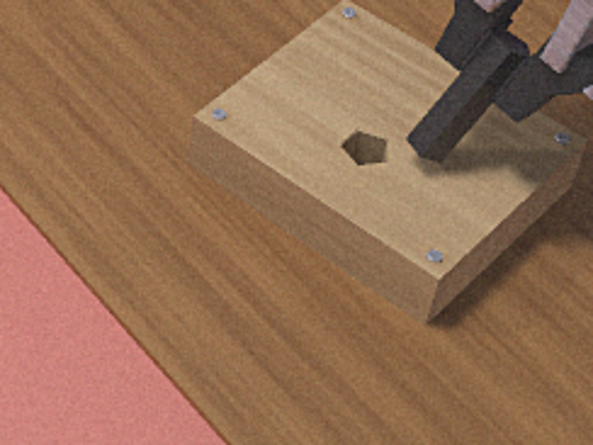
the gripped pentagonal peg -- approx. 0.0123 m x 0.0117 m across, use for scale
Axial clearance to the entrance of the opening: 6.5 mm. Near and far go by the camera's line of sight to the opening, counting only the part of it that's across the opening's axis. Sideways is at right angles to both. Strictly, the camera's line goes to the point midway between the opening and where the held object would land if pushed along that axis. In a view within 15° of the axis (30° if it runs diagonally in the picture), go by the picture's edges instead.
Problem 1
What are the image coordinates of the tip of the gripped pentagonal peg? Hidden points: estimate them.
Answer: [424, 148]
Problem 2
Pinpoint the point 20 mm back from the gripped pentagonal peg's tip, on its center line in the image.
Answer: [465, 99]
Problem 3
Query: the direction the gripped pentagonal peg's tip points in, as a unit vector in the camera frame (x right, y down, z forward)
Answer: [-0.42, 0.70, 0.57]
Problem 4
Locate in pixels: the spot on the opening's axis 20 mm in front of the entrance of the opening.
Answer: [378, 100]
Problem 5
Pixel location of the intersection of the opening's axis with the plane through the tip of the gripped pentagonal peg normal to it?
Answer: [370, 132]
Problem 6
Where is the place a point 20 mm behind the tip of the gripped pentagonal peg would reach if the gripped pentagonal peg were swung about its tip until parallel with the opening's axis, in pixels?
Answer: [437, 99]
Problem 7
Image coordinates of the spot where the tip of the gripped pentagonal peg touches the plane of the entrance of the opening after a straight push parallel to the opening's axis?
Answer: [419, 163]
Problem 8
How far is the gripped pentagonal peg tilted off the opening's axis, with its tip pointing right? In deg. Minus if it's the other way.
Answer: -22
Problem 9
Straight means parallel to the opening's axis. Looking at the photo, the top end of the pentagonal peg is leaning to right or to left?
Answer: right
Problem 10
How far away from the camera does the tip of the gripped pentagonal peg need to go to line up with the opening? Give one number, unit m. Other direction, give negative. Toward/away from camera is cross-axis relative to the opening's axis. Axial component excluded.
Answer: 0.0009
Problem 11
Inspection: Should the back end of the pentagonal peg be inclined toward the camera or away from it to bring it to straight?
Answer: The back end should be inclined 16° toward the camera.
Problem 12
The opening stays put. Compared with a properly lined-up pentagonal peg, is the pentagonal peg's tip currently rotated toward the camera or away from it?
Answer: The tip is rotated 16° toward the camera.
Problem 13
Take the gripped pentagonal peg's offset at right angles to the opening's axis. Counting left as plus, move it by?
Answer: 15.8 mm
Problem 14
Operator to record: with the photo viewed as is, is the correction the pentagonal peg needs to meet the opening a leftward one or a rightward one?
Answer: Leftward
